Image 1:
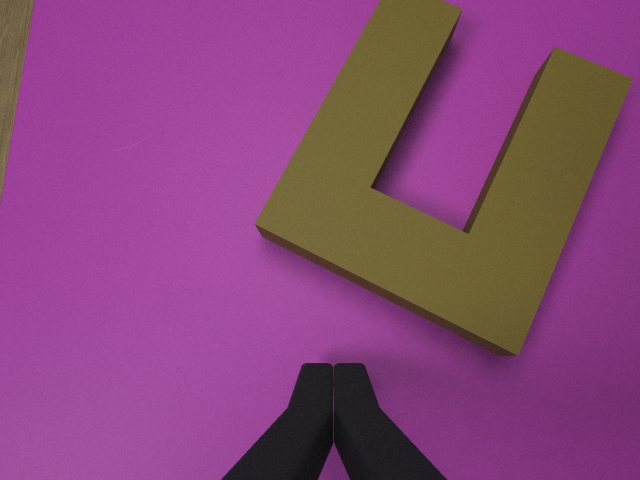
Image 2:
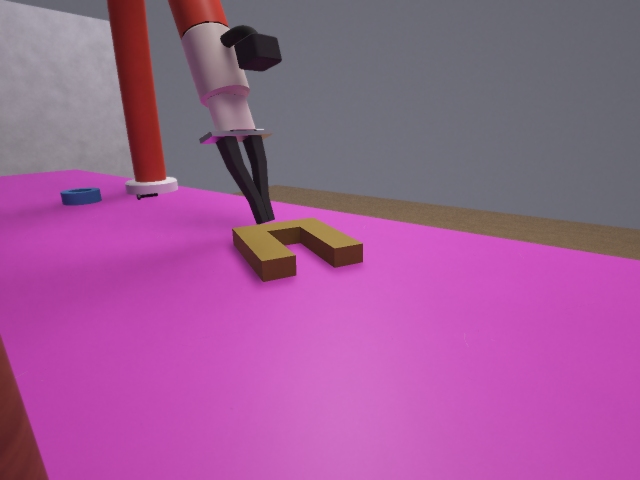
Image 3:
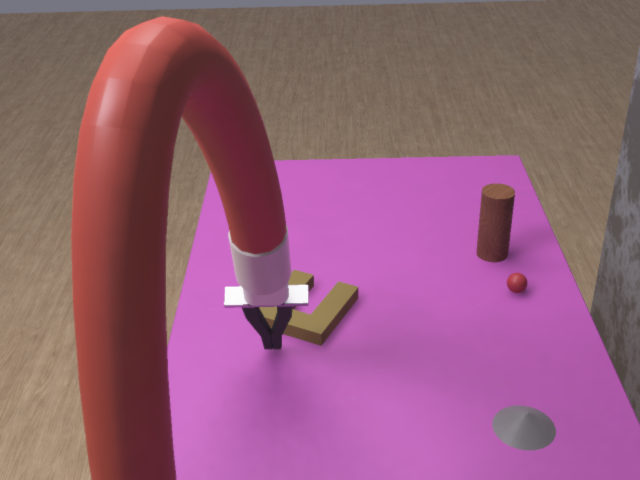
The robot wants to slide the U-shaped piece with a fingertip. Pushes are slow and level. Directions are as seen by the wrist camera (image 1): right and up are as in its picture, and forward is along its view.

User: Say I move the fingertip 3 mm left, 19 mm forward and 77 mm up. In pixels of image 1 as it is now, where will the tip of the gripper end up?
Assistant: (323, 146)

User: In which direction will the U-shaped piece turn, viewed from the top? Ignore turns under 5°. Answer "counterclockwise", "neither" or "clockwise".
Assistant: clockwise

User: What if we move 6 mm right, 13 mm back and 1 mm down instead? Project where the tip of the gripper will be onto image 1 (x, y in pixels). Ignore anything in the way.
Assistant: (353, 397)

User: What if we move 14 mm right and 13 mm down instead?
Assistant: (377, 423)

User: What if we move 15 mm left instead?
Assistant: (286, 381)

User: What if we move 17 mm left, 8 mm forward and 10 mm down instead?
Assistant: (280, 403)

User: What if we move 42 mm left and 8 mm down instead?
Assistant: (199, 408)
